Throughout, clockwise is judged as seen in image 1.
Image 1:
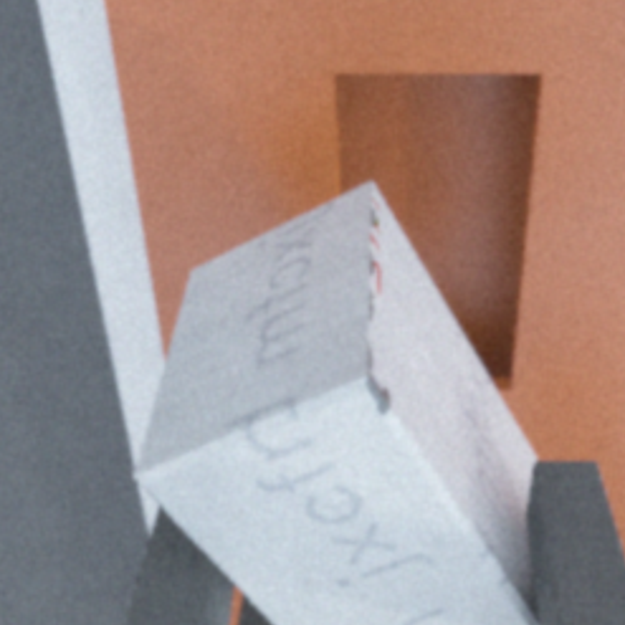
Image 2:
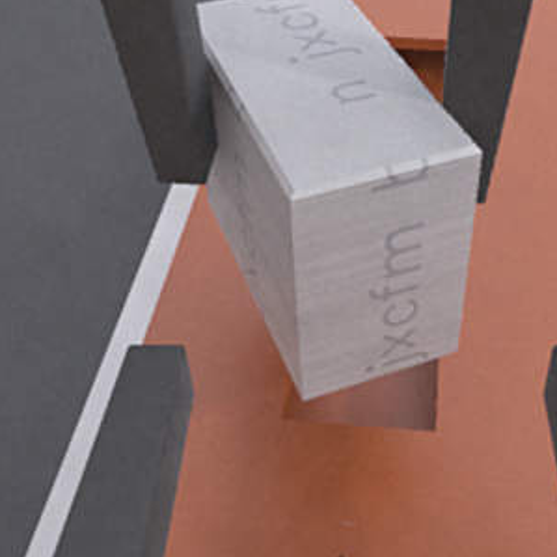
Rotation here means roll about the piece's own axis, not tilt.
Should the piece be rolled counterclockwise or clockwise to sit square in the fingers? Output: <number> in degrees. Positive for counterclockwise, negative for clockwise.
-28
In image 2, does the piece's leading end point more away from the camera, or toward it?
Away
